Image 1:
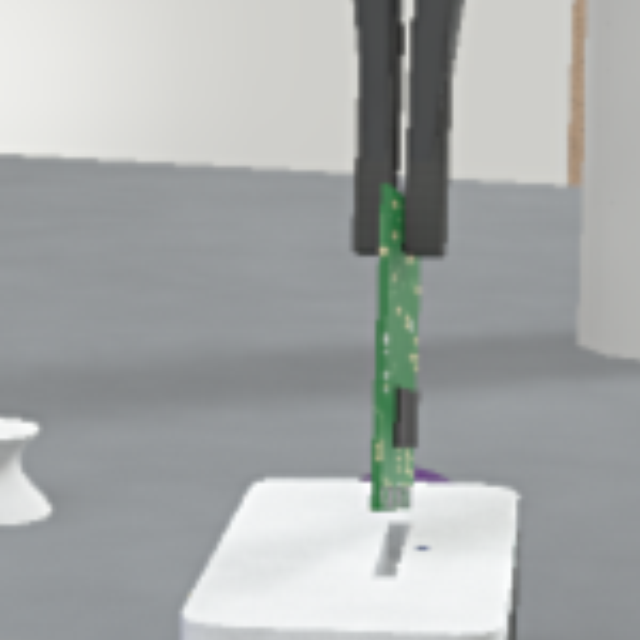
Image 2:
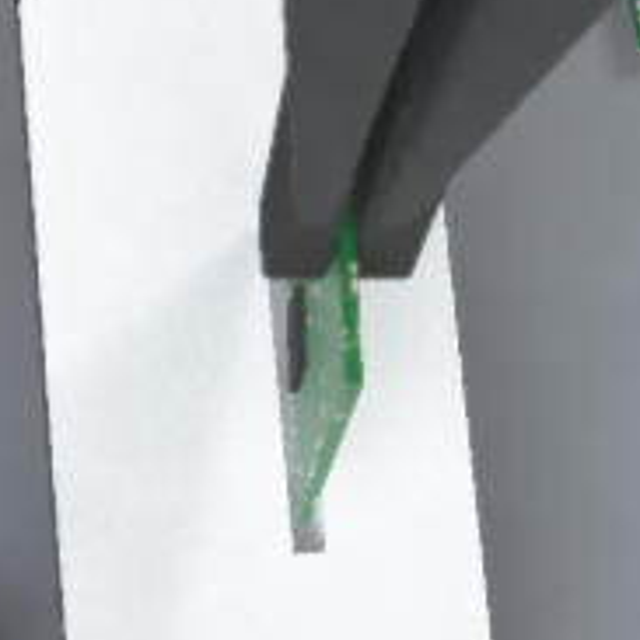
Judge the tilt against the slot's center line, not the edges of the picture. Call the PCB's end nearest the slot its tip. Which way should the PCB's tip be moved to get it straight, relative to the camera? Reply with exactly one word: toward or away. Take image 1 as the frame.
away
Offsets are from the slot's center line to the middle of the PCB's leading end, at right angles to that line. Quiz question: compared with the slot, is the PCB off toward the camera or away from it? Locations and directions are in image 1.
Away from it
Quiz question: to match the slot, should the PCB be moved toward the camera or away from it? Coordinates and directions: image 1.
Toward it
